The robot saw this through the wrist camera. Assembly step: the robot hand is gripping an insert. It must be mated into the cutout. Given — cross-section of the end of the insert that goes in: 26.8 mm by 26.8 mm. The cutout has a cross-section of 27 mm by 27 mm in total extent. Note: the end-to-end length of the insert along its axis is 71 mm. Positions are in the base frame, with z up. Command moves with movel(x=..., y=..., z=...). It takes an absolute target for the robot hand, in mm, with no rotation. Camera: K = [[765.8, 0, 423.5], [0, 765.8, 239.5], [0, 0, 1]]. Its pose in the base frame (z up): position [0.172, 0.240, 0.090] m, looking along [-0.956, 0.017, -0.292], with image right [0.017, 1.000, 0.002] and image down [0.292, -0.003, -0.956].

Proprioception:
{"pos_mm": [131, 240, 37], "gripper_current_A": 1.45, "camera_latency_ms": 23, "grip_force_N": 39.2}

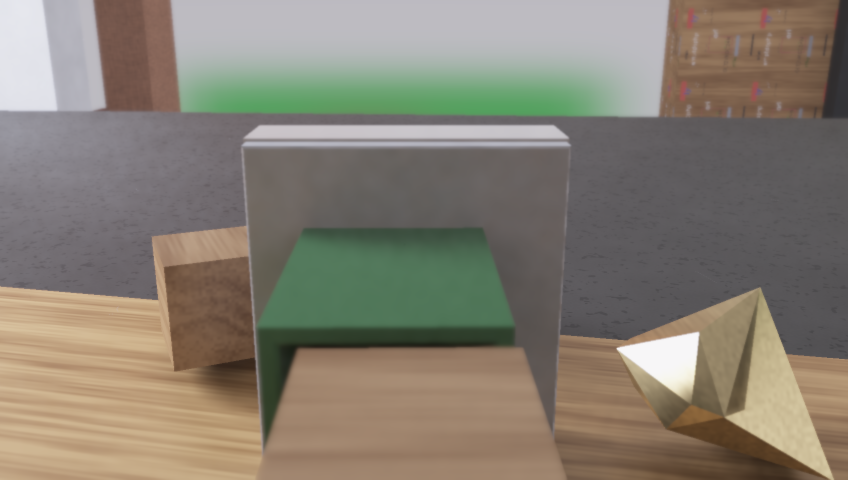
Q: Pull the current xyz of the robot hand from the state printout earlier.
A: [131, 240, 37]
